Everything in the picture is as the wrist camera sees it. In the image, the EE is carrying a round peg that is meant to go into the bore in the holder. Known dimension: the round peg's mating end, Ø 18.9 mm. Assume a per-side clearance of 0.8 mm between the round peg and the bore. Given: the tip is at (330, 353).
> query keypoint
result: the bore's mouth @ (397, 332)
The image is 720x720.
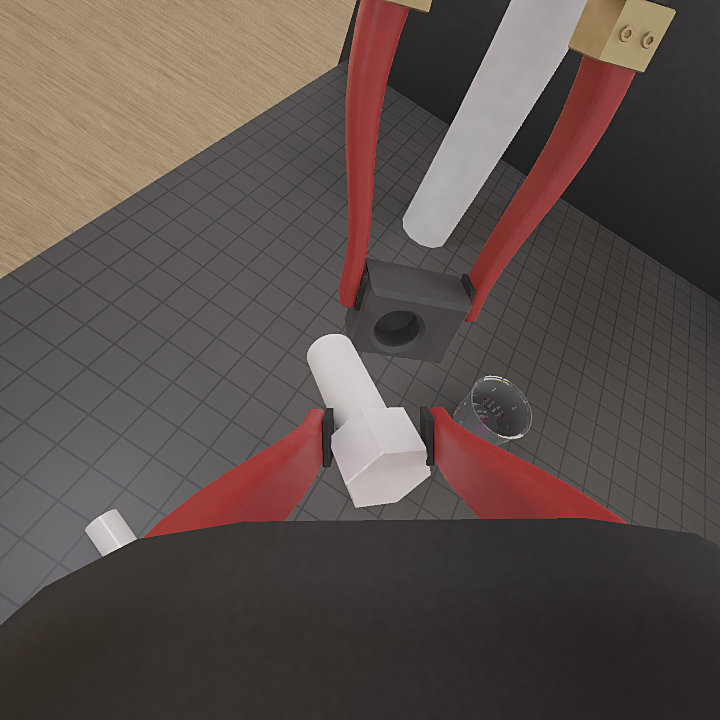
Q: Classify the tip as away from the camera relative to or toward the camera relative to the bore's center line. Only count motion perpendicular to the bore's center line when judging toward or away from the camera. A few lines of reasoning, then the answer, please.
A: Tip at (330, 353), bore at (397, 332)
Gap along the axis ≈ 17.9 mm
Pushed straight in, it lands at (327, 324)
Its miss has a component of 19.9 px toward the camera
Scale that way ≈ 1.79 px/mm
Offset = 19.9 / 1.79 = 11.1 mm
Answer: Toward
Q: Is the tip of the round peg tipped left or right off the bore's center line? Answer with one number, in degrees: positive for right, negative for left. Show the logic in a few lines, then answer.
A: Tip at (330, 353)
50 mm back along its center line: (375, 448)
If it were straight, that would be at (340, 457)
The difference has a component of 36.4 px right
At about 3.1 px/mm, that's 36.4 / 3.1 = 11.7 mm
Its rear end leans asin(11.7 / 50) = 14° that way, so its tip points left
Answer: -14
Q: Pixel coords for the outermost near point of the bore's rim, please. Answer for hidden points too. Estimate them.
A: (395, 314)
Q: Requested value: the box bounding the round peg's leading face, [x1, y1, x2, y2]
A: [307, 333, 352, 371]
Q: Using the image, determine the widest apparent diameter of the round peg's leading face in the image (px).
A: 48 px
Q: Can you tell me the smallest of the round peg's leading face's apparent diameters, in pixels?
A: 35 px
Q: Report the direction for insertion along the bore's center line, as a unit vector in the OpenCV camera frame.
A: [-0.11, -0.68, 0.73]
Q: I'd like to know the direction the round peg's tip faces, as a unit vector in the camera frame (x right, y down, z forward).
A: [-0.34, -0.63, 0.70]
